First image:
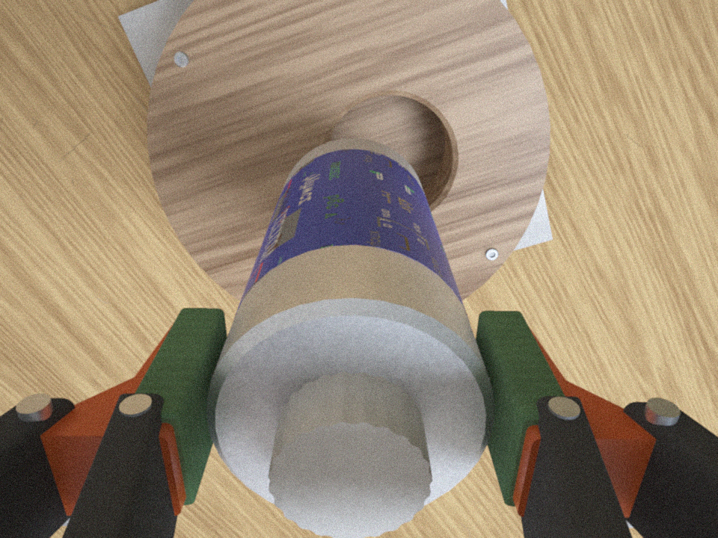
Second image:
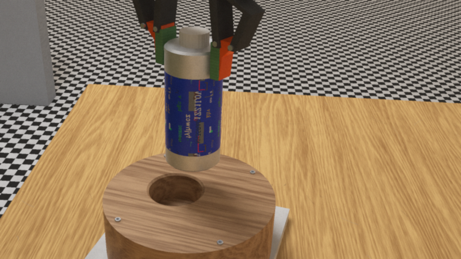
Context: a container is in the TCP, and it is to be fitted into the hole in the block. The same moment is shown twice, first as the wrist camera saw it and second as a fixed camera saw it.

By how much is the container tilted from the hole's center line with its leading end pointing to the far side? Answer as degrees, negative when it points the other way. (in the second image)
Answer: -3
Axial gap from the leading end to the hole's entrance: 35.7 mm
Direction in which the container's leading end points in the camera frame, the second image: [-0.04, 0.90, 0.44]
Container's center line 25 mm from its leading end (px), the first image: [352, 235]
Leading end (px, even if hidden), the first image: [353, 208]
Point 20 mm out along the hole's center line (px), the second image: [175, 171]

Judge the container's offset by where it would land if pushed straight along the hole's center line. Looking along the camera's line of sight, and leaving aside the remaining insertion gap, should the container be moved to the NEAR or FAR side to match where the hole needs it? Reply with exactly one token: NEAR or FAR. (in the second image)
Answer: FAR

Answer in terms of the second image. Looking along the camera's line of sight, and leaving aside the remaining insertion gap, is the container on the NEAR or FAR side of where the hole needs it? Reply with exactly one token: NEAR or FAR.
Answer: NEAR
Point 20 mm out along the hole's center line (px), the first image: [391, 174]
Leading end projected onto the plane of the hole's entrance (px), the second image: [192, 189]
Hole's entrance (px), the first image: [389, 162]

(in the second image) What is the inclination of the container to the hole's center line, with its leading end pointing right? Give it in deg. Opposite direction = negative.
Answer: 0
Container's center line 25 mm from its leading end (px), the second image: [193, 135]
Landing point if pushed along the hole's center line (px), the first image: [355, 181]
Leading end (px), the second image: [192, 159]
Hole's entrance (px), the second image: [175, 188]

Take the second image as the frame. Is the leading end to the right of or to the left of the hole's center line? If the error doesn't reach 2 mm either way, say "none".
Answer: Right

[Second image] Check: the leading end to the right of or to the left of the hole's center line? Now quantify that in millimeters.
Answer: Right, 16.3 mm

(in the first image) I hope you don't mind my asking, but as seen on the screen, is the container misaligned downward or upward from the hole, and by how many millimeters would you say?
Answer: Downward, 8.5 mm

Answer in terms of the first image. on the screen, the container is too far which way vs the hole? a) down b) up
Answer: a
